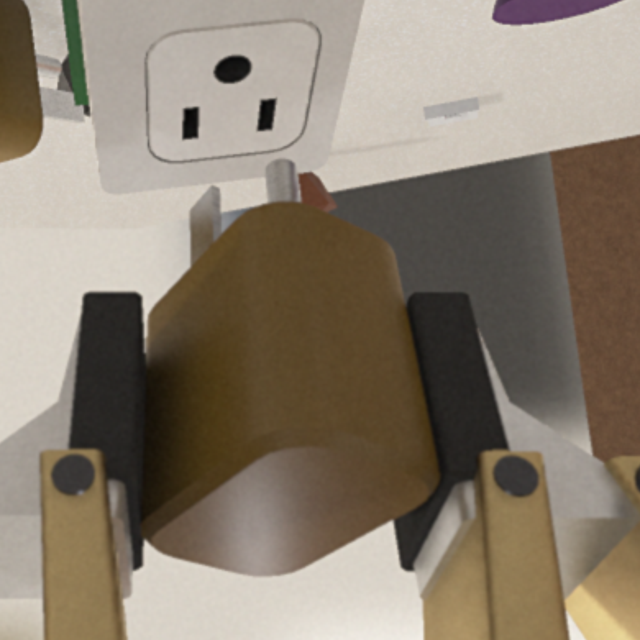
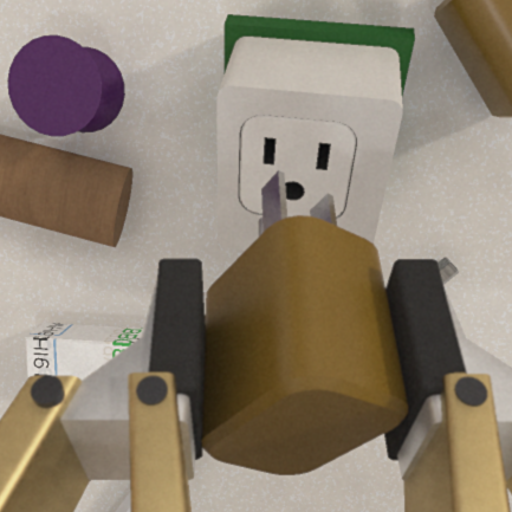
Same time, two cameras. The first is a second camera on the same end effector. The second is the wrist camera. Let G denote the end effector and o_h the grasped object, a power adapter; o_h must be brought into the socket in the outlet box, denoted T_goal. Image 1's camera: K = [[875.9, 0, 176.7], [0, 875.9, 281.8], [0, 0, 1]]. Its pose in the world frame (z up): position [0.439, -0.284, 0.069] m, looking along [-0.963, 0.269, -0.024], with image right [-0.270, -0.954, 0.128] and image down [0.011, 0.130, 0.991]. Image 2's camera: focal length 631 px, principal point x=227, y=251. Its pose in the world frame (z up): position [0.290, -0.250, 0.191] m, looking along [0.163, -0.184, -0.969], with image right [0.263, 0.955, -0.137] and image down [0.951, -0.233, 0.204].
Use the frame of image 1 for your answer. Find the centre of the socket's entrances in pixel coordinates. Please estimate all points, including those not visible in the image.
x=230, y=97
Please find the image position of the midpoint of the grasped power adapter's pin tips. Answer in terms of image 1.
x=257, y=192
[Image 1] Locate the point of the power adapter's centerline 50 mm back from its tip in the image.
x=280, y=495
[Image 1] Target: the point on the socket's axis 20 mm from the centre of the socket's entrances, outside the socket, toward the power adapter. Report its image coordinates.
x=255, y=194
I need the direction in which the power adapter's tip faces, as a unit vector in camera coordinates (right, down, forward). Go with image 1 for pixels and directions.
[0.01, -0.77, 0.64]
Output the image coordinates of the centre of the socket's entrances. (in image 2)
x=294, y=171
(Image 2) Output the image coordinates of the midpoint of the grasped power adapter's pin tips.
x=283, y=205
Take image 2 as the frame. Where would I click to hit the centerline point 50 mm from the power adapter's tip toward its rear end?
x=298, y=420
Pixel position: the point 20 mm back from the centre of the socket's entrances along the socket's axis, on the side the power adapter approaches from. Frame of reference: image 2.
x=286, y=225
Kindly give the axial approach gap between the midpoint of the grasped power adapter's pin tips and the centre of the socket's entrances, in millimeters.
17 mm
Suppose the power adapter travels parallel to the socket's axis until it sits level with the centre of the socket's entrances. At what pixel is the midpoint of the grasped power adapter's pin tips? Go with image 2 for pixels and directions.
x=290, y=160
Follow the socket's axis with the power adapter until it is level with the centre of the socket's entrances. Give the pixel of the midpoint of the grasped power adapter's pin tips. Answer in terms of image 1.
x=236, y=110
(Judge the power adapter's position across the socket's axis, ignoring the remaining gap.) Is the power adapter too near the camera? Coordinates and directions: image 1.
No
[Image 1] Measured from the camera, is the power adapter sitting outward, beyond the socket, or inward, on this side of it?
Outward
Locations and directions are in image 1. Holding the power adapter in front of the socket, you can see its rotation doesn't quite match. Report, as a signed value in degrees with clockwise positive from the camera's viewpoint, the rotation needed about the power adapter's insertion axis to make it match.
-31.2 degrees
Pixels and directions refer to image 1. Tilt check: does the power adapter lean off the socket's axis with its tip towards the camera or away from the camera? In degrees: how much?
away, 9.0°
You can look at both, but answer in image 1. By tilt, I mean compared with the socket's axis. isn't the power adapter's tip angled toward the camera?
no
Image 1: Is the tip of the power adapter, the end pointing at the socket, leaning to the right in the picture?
Yes
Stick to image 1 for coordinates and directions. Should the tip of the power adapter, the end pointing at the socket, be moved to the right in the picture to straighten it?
No
